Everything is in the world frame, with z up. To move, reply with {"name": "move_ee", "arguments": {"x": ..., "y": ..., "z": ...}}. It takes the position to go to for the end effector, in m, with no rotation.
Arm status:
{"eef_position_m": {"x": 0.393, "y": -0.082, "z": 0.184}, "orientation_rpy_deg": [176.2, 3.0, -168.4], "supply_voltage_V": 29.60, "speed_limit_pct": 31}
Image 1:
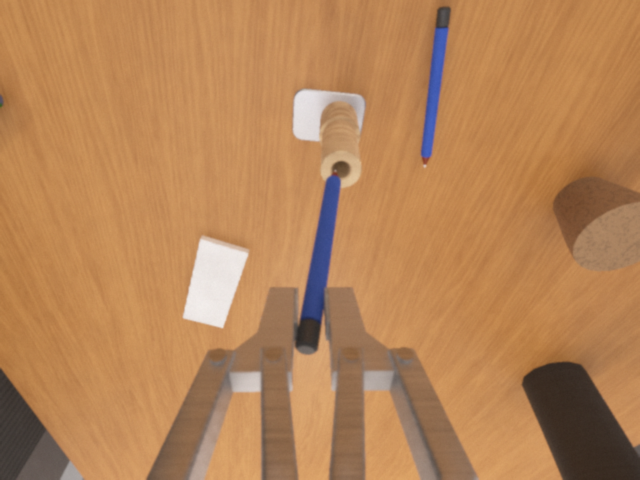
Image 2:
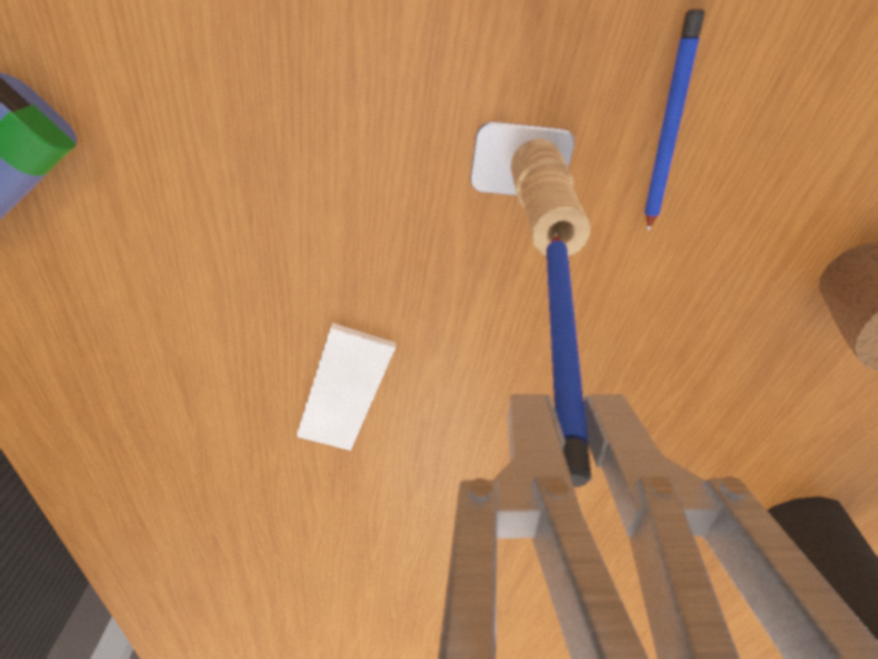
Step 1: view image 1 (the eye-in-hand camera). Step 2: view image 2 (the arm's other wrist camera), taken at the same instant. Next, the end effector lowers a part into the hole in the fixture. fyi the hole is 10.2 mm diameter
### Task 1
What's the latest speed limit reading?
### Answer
31%
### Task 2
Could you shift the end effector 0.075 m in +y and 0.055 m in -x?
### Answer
{"name": "move_ee", "arguments": {"x": 0.338, "y": -0.007, "z": 0.184}}
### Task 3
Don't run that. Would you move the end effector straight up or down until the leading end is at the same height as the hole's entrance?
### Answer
{"name": "move_ee", "arguments": {"x": 0.393, "y": -0.082, "z": 0.181}}
